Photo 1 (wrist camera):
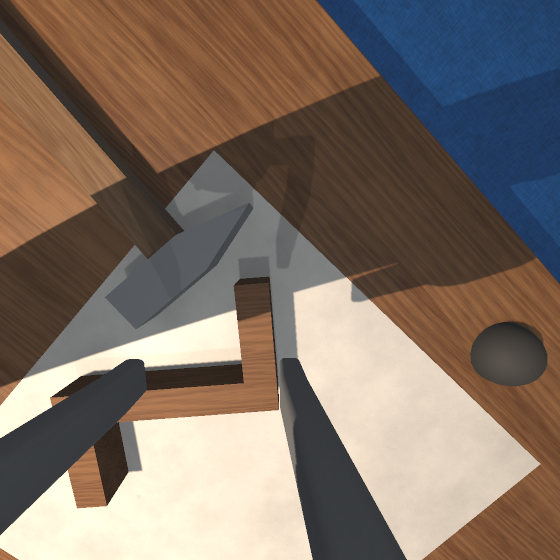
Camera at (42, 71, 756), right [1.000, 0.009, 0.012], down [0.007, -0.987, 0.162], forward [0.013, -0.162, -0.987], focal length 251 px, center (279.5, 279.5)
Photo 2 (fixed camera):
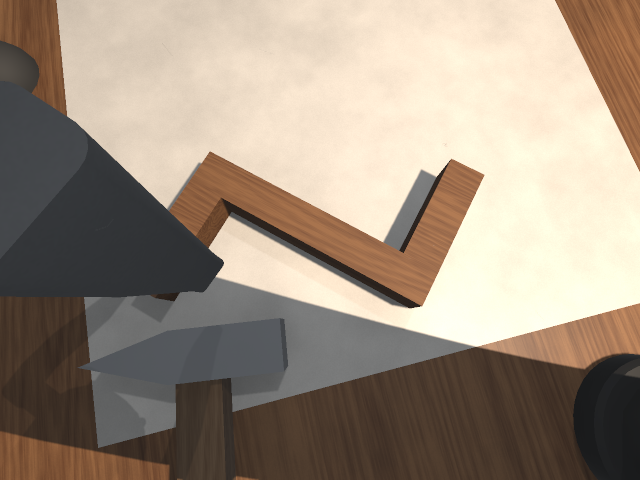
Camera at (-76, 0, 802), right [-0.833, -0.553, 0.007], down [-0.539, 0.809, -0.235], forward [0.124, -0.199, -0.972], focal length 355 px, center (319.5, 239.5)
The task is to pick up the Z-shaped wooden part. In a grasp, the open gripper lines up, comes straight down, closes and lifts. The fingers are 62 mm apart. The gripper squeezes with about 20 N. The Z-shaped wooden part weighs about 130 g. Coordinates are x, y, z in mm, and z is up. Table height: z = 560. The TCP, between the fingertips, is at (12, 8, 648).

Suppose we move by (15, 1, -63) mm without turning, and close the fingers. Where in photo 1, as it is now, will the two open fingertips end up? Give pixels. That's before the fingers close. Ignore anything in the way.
(212, 327) and (299, 327)

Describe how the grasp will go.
It's held firmly, and lifts cleanly.

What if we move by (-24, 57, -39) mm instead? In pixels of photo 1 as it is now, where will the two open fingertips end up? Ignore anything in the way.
(130, 248) and (237, 248)

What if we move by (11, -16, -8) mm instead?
(178, 397) and (301, 396)

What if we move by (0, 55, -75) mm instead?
(193, 249) and (279, 249)

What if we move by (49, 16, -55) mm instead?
(259, 309) and (351, 309)

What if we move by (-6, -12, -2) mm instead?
(138, 396) and (267, 395)

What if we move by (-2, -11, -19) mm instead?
(162, 376) and (276, 375)

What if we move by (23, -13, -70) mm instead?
(226, 340) and (309, 340)

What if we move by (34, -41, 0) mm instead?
(222, 452) and (348, 451)
